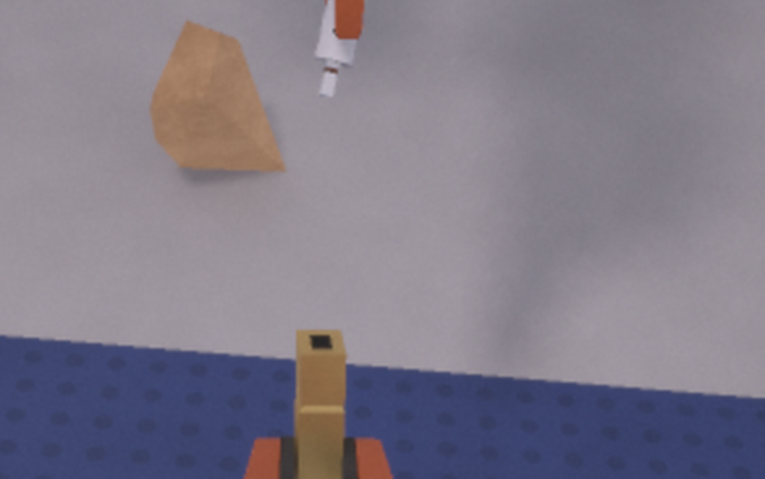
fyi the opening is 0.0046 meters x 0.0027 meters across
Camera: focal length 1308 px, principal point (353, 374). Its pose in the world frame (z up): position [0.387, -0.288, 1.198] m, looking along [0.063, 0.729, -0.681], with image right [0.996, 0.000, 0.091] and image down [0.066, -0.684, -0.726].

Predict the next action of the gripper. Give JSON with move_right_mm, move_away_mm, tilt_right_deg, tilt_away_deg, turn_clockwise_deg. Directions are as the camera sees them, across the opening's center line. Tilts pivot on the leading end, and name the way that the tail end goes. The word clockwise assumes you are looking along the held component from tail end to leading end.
{"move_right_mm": 0.2, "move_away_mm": -78.5, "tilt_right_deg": -11, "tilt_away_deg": -18, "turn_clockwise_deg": 0}
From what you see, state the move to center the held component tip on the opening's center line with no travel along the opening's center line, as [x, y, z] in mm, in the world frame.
[-0.9, -74.7, 23.8]
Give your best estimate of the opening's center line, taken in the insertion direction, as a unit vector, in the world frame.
[0.06, -0.30, -0.95]
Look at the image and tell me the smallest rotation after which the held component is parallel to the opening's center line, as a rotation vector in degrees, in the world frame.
[18, -11, 5]
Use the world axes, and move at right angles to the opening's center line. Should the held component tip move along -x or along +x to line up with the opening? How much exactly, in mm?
-x, 1 mm
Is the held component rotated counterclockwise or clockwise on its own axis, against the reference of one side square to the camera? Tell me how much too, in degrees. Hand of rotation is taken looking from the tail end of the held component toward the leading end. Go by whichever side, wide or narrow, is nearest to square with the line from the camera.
Hard to tell from this view: probably between 2° clockwise and 45° counterclockwise. A closer look or another angle would help.
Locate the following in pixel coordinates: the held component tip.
(325, 96)
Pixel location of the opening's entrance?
(321, 341)
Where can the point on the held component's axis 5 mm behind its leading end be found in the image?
(331, 68)
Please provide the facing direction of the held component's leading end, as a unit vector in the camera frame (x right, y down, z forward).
[-0.22, 0.97, 0.12]
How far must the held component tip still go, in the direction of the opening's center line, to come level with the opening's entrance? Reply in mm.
13 mm
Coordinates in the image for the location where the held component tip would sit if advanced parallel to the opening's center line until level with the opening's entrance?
(323, 165)
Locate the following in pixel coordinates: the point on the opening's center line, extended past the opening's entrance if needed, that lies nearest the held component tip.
(323, 248)
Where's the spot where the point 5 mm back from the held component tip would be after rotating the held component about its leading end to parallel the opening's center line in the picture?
(325, 67)
